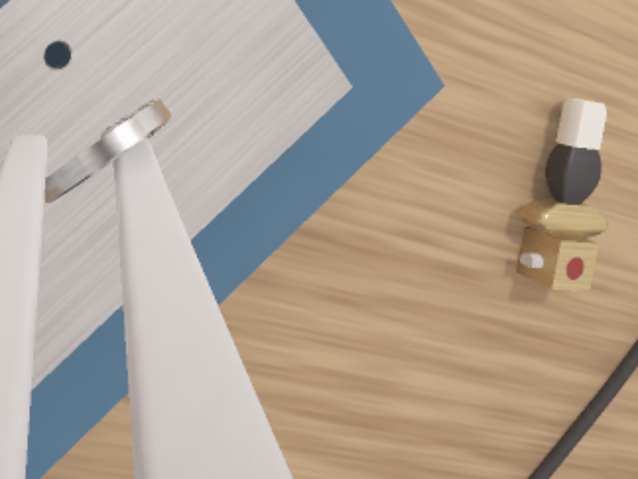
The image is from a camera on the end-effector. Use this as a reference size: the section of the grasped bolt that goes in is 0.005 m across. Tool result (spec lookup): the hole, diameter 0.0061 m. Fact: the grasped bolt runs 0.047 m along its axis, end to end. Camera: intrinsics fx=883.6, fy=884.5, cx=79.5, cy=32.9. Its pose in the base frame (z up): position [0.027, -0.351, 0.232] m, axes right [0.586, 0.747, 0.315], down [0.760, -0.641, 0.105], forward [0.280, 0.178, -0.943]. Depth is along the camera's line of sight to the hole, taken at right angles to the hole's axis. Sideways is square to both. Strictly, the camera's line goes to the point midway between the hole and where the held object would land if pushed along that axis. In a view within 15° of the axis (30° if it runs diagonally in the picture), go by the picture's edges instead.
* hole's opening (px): (58,56)
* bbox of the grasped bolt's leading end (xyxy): [142, 99, 169, 127]
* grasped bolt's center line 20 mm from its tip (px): (131,131)
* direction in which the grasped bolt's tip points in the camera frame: [0.27, -0.05, 0.96]
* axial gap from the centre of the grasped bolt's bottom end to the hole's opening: 51.1 mm
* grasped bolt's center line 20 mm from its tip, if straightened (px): (208,138)
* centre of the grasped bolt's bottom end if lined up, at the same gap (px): (145,94)
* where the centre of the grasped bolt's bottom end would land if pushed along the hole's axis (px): (66,70)
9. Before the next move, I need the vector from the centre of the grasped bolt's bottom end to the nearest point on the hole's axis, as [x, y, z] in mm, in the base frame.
[-3.9, 0.5, 0.0]
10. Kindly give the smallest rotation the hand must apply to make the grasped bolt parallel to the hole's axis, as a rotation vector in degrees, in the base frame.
[-24, 24, 0]
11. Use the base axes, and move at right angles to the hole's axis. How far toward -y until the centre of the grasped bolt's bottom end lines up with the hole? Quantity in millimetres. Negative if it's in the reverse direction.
-0.5
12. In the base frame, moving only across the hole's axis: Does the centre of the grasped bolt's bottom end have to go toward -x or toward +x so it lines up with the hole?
-x
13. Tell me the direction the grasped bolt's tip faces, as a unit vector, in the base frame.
[0.39, 0.40, -0.83]
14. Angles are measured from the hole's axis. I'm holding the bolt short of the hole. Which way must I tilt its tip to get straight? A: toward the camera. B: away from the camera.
A
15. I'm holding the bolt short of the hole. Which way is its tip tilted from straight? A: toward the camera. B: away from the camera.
B
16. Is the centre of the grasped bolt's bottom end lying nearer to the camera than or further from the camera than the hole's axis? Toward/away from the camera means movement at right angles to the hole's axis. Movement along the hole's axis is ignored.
further
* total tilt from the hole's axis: 34 deg
